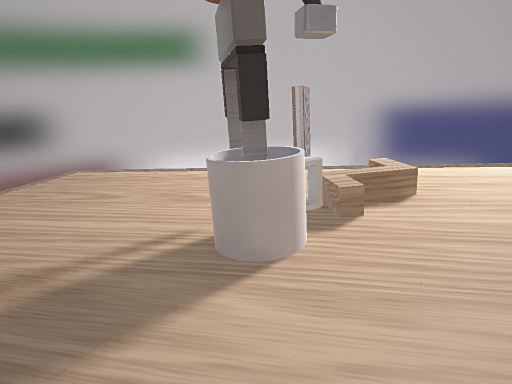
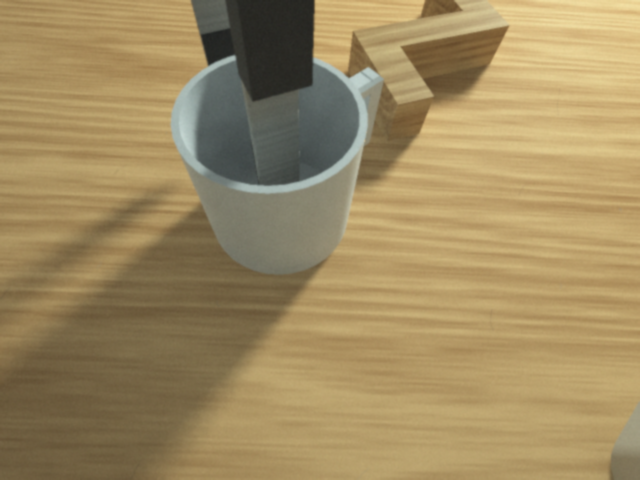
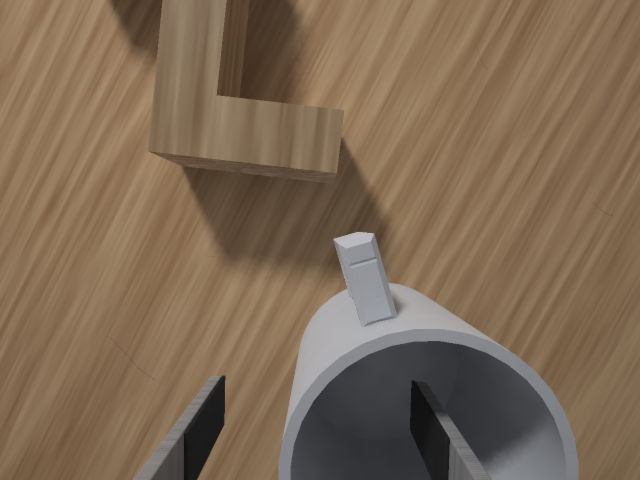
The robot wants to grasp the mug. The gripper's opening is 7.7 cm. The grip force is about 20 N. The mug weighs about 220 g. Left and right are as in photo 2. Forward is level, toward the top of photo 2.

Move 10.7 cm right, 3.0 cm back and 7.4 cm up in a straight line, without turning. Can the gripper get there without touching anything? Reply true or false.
false
